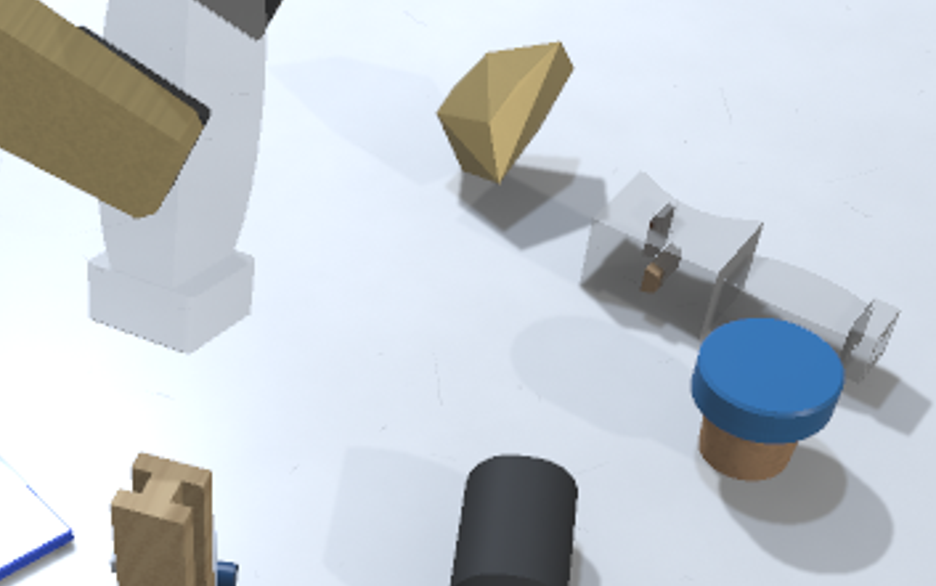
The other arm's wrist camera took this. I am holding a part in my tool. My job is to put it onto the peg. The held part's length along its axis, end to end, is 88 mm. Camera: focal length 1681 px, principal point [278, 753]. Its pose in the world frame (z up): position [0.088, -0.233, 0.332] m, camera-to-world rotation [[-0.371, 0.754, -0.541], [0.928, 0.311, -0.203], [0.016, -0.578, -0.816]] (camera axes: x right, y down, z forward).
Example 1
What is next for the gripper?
Tilt the part's rear end 5.6° to the left and 14.4° nearer to the camera, pivoting on its bottom. Roll it 11.6° anticlockwise, as seen from its rear end. Move the part 2.6 mm to the left and 1.9 mm nearer to the camera. Then slide it straight on.
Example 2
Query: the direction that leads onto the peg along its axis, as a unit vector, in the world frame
[0.00, 0.00, -1.00]
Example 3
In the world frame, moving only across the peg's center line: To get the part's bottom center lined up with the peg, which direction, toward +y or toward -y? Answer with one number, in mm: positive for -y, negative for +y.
1.5
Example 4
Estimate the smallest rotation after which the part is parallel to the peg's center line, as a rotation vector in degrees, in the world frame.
[-1, 15, 0]
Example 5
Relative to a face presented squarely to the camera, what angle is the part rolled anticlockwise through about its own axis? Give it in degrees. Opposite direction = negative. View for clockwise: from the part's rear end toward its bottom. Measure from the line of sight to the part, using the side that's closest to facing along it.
-31.6
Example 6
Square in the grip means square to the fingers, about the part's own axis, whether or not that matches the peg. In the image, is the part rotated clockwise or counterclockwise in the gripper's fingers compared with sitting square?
clockwise
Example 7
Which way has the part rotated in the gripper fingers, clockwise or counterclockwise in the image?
Clockwise
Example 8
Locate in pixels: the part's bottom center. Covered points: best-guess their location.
[170, 316]
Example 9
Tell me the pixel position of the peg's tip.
[161, 487]
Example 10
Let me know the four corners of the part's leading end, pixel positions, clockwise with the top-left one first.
[84, 318], [152, 278], [253, 313], [188, 356]
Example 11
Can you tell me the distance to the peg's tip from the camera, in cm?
25.8 cm
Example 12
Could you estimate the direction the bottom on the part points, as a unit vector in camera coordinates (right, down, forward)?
[-0.09, 0.76, 0.64]
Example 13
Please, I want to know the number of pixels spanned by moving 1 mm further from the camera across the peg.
4.8
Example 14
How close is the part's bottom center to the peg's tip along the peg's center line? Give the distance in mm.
31.0 mm
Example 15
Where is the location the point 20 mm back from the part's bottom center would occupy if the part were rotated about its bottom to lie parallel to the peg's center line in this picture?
[164, 191]
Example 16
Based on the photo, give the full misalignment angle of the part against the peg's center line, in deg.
15.4
